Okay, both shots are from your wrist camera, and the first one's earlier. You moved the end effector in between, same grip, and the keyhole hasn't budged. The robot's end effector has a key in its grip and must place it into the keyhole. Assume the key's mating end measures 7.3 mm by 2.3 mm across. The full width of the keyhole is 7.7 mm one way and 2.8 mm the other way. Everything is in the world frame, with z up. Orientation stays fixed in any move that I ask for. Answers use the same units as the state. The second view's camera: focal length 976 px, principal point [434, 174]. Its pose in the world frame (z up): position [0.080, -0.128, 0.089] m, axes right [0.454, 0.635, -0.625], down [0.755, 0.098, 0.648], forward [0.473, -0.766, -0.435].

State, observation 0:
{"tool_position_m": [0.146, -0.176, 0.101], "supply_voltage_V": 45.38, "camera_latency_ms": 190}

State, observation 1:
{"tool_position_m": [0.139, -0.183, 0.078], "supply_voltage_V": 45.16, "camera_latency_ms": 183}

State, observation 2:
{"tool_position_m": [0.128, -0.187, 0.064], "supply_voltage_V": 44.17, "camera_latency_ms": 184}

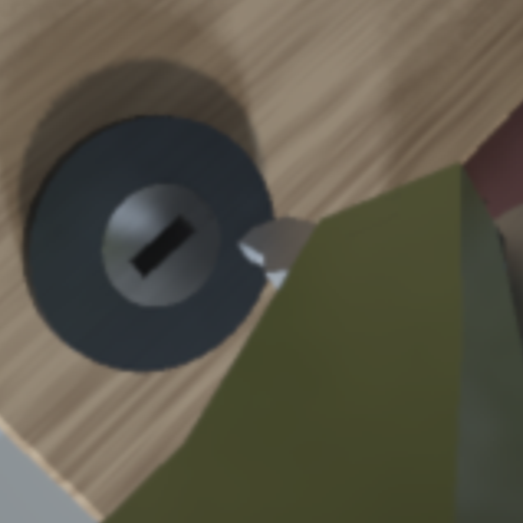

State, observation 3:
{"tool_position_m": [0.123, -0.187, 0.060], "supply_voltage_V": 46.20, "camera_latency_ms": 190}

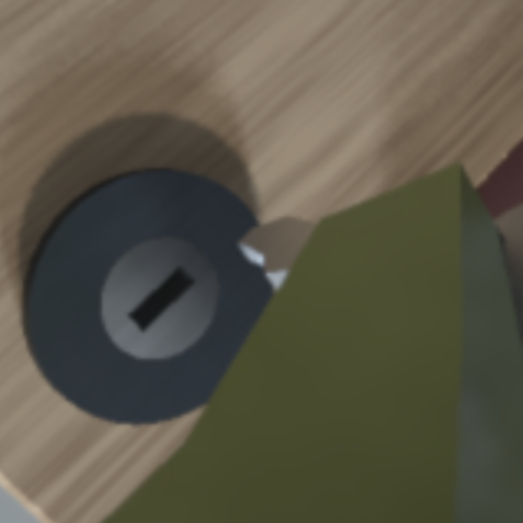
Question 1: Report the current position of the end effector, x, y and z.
[0.123, -0.187, 0.060]
